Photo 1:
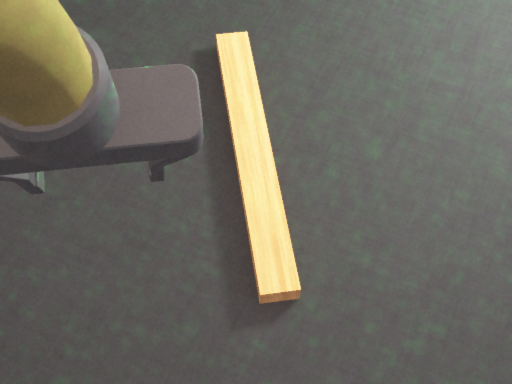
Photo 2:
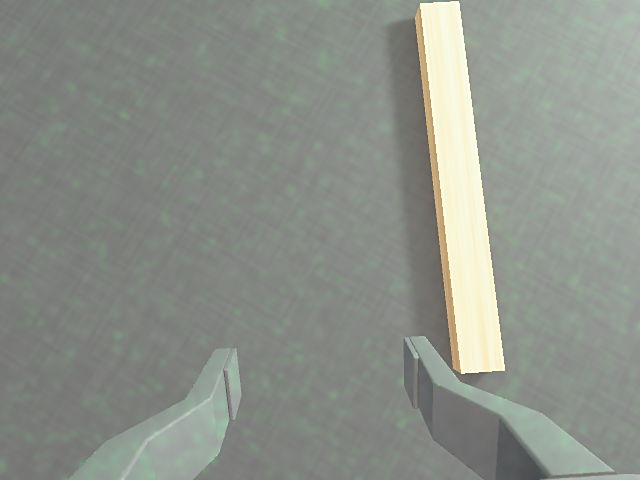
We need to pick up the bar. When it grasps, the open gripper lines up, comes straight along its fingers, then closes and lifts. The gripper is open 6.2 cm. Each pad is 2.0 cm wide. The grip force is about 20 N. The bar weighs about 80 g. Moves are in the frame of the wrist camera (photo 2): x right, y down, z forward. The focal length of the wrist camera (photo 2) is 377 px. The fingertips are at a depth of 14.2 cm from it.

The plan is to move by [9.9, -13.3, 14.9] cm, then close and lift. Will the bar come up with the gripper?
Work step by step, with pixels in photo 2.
Open fingertips: [409, 131] and [489, 127]
Their height above the table: 0.7 cm
Way in: clear.
The fingers overlap it by 1.2 cm from their tips.
Width at the pads: 3.0 cm
Once gripped, the pads press on it head-on.
Weight: about 80 g
Center of mass: [456, 178]
The pads can hold that.
Answer: Yes

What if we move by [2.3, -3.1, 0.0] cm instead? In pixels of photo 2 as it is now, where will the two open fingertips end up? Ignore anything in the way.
[300, 289] and [464, 279]

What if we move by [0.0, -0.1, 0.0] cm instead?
[239, 368] and [403, 358]

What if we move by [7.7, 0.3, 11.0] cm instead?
[389, 318] and [482, 312]

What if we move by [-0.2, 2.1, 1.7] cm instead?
[244, 408] and [391, 399]
